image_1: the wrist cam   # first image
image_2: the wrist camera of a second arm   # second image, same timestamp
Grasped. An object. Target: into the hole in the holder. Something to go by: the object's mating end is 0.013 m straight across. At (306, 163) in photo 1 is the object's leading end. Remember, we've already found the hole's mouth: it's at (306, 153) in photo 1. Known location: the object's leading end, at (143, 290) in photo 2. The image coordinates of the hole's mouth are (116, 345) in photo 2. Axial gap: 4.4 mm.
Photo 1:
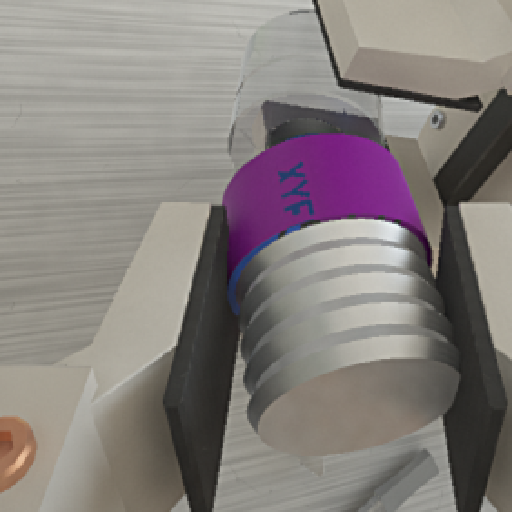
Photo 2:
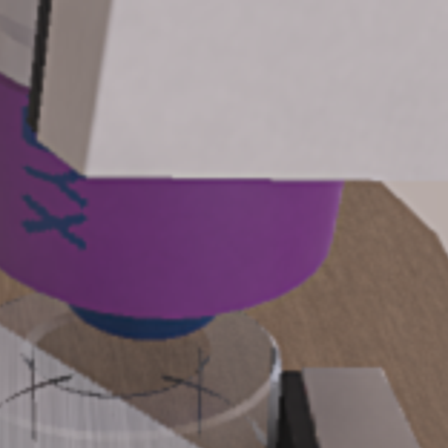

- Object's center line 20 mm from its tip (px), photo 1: (331, 274)
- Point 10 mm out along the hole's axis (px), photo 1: (304, 200)
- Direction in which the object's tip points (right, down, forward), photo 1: [-0.19, -0.66, 0.73]
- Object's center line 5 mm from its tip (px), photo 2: (147, 236)
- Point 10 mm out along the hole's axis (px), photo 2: (116, 226)
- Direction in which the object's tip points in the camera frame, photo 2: [-0.05, 0.86, 0.51]
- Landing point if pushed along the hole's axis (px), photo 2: (142, 341)
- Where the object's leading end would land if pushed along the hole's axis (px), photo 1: (306, 143)

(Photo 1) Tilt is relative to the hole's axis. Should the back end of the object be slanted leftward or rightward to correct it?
It should be slanted leftward.

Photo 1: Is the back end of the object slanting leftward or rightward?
It slants rightward.

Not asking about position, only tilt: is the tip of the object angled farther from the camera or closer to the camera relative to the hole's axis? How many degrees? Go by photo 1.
1 degree closer

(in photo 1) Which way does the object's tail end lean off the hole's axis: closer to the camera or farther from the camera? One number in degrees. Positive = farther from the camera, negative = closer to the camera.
1

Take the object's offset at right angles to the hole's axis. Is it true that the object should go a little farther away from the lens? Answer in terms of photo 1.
Yes

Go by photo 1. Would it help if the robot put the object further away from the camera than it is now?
Yes

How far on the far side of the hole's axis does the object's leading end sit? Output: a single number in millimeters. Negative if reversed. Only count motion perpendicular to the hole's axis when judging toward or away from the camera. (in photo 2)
0.8

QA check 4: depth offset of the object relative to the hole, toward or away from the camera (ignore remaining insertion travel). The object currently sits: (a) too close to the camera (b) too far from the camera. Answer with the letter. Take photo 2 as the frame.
b
